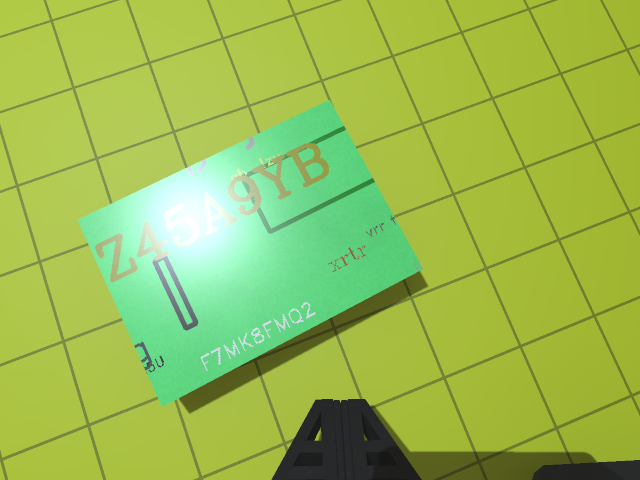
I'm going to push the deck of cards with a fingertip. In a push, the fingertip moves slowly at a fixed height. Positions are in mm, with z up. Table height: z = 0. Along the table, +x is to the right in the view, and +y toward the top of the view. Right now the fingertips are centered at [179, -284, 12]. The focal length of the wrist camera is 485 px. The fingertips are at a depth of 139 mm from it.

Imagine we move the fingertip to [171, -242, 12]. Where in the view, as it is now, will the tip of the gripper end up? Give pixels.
[311, 263]

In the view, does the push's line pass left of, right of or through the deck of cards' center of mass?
Right of it

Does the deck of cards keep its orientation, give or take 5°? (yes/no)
no

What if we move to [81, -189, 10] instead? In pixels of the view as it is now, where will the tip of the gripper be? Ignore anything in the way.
[29, 97]
